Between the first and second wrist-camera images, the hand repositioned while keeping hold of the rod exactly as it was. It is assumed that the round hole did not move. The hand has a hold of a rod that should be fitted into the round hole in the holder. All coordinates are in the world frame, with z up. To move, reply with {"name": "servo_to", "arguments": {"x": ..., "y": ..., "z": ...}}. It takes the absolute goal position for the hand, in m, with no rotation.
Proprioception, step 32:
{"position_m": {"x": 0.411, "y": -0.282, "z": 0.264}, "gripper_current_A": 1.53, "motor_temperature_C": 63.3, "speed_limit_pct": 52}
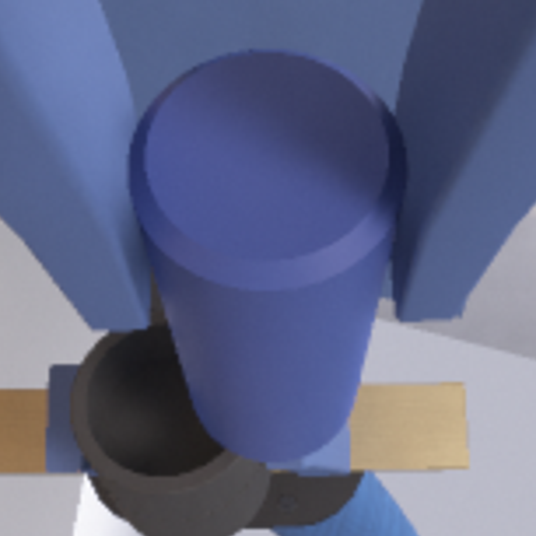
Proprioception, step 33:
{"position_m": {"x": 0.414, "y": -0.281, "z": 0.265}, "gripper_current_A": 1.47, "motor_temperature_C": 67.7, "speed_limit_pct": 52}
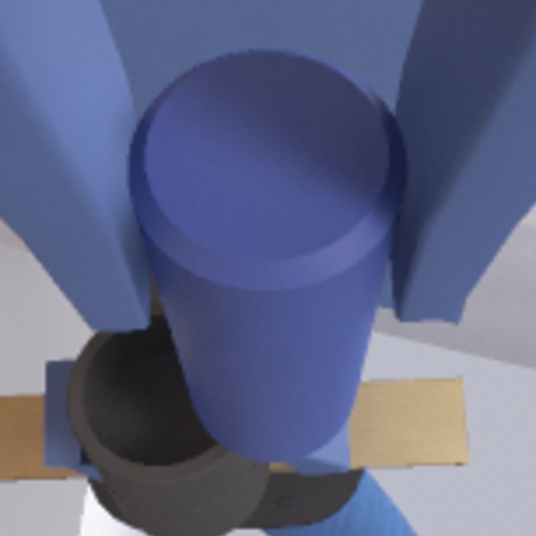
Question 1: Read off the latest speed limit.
52%

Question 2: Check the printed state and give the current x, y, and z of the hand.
{"x": 0.414, "y": -0.281, "z": 0.265}
